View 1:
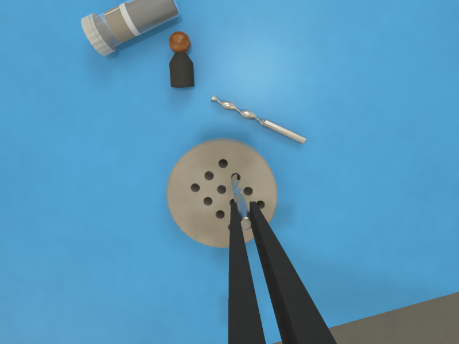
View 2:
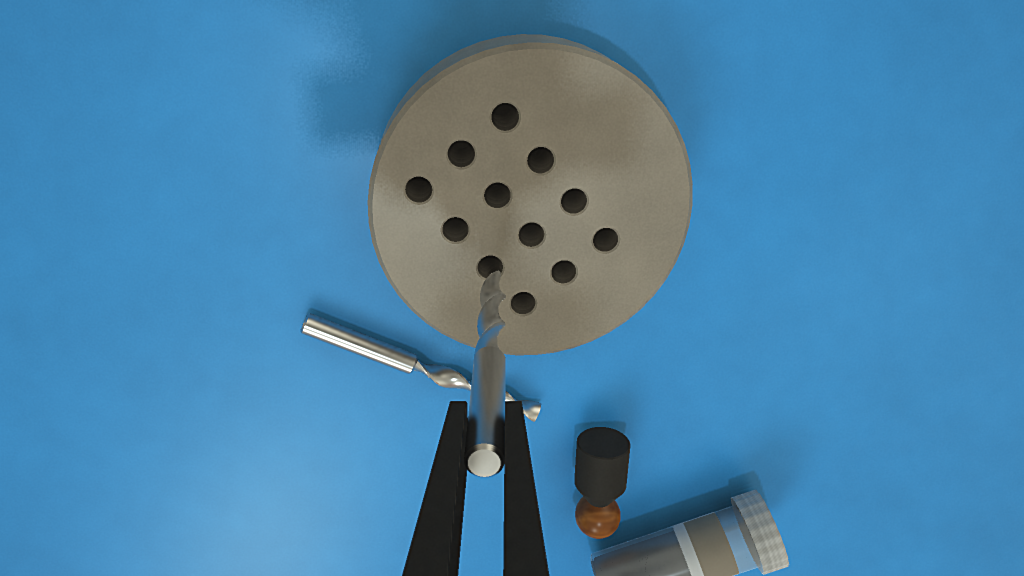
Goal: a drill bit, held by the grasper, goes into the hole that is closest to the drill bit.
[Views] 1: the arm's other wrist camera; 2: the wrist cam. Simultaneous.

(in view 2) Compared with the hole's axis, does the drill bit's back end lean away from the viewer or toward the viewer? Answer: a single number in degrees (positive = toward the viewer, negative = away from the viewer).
+3.3
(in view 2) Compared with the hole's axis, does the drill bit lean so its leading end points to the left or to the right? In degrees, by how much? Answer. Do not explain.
right, 4.4°
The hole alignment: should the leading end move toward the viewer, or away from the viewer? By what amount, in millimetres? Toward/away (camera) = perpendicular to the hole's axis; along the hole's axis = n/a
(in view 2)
toward, 2 mm
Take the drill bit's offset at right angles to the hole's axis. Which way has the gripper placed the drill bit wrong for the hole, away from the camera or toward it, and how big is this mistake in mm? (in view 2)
Away from the camera, 2 mm.
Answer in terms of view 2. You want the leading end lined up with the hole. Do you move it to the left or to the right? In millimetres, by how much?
0 mm
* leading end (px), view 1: (234, 178)
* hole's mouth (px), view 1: (235, 177)
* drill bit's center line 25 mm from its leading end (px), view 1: (236, 186)
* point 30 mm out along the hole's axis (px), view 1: (235, 186)
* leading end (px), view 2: (493, 281)
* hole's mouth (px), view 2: (490, 268)
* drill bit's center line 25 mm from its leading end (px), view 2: (492, 312)
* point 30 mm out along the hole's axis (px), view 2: (496, 308)
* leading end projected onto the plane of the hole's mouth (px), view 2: (492, 271)
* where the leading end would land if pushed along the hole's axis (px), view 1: (234, 176)
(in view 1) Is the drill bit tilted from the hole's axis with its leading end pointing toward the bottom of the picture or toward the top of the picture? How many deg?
up, 2.4°
